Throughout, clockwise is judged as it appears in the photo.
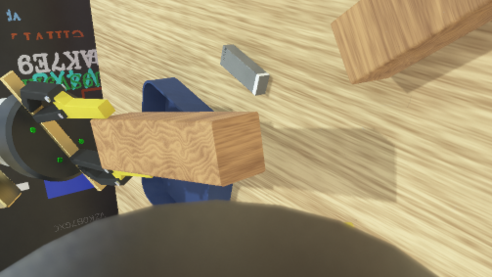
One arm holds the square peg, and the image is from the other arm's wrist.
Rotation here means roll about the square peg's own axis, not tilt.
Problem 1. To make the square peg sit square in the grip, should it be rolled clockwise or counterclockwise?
counterclockwise
